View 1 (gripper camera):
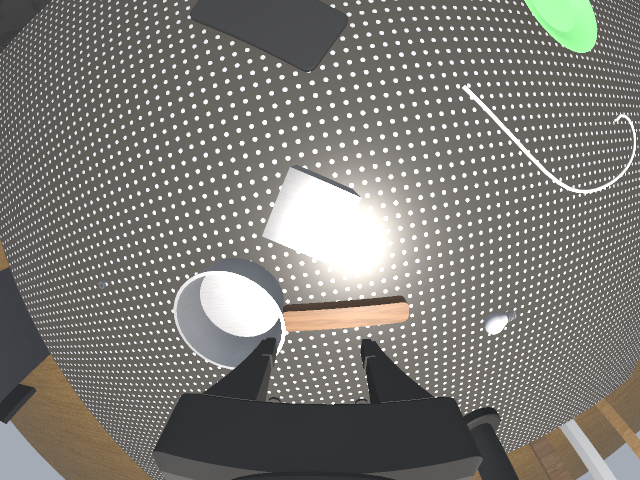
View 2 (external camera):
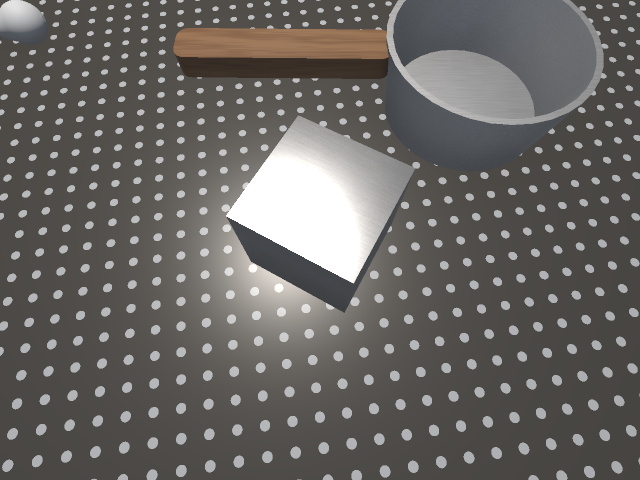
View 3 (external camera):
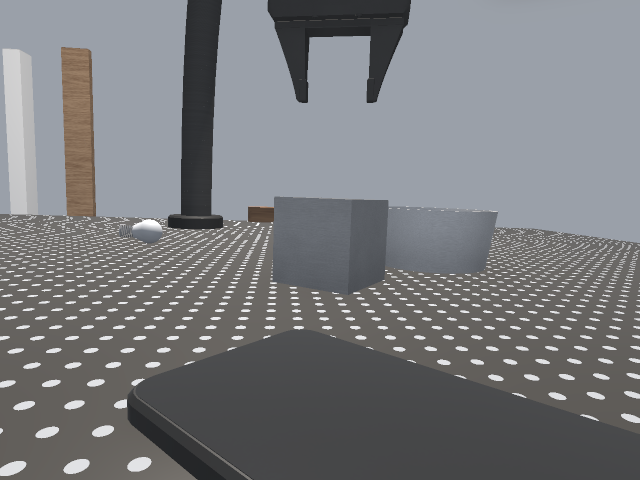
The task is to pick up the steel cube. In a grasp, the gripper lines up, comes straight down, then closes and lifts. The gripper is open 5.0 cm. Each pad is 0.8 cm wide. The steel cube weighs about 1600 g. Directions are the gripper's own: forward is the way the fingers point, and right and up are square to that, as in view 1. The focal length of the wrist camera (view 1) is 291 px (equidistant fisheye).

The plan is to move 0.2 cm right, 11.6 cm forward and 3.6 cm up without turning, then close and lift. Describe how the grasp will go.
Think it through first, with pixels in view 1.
Open fingertips: [295, 233] and [350, 234]
Their height above the table: 2.2 cm
Way in: a finger hits the steel cube at [290, 239].
Answer: A finger hits the steel cube on the way in.

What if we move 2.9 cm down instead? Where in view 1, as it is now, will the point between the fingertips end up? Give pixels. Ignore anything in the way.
[318, 380]

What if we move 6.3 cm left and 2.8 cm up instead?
[210, 300]

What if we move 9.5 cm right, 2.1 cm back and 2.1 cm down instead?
[470, 384]

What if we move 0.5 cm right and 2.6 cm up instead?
[329, 308]

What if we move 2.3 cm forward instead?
[319, 324]

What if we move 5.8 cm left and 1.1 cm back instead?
[219, 351]

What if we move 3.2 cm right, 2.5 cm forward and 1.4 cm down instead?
[364, 340]

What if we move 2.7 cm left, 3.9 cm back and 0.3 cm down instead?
[263, 395]
